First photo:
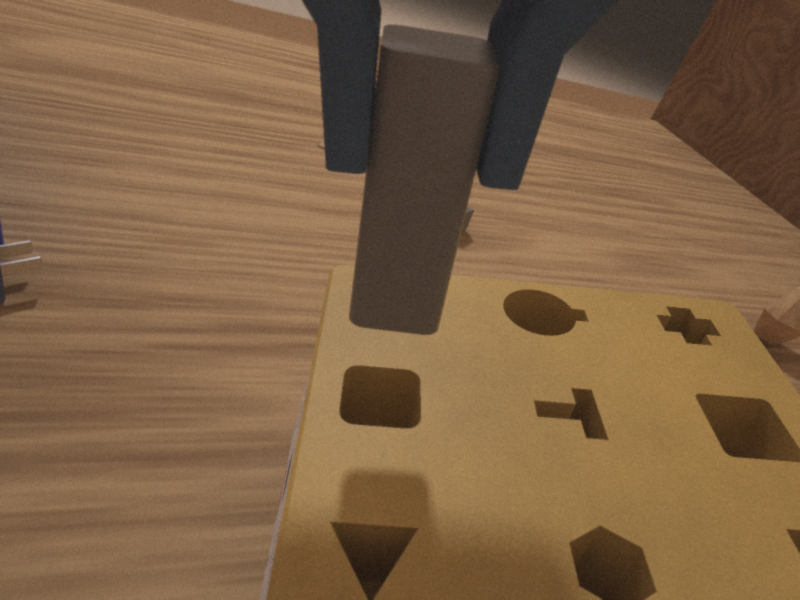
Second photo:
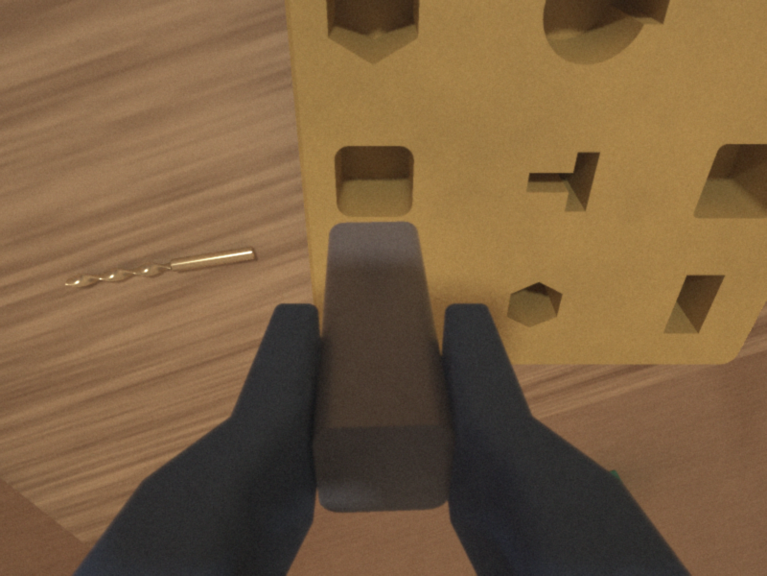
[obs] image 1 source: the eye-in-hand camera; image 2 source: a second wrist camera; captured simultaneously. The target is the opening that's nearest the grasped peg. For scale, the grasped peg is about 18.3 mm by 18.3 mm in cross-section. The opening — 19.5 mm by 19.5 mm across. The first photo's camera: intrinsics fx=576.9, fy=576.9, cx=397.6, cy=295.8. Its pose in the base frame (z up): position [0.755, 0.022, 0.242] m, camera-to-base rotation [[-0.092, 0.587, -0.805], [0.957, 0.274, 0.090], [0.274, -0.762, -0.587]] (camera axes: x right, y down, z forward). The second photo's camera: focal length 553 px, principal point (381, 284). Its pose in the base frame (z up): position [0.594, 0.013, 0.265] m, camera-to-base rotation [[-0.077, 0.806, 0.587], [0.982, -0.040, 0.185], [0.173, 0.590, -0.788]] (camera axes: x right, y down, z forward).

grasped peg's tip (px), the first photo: (394, 303)
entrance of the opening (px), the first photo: (381, 395)
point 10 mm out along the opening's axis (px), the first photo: (384, 366)
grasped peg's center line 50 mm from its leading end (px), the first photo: (437, 54)
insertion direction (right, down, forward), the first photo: [-0.10, 0.79, 0.60]
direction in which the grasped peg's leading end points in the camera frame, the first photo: [-0.14, 0.80, 0.58]
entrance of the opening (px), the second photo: (374, 182)
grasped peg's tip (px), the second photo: (374, 260)
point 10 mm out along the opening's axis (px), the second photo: (373, 201)
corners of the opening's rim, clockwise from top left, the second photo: (333, 145), (414, 145), (411, 216), (337, 216)
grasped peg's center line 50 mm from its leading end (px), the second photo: (384, 460)
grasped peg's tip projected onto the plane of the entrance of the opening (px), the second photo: (375, 191)
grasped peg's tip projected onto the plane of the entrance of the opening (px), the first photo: (381, 403)

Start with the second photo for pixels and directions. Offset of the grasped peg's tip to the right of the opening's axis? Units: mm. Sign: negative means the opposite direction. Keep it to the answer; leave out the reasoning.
0

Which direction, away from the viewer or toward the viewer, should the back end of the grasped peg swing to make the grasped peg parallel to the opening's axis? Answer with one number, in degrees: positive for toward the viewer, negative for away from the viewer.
-1

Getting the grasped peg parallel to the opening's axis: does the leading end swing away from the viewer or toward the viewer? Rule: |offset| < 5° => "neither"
neither

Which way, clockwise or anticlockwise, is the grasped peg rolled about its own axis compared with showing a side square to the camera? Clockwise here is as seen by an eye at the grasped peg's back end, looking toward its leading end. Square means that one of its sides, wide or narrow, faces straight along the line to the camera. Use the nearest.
clockwise

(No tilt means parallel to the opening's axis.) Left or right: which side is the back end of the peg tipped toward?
Right

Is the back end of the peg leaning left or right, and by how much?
Right, 2°

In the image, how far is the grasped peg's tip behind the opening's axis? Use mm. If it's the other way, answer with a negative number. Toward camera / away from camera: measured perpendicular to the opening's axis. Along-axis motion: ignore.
3

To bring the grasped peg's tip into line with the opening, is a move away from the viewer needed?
no
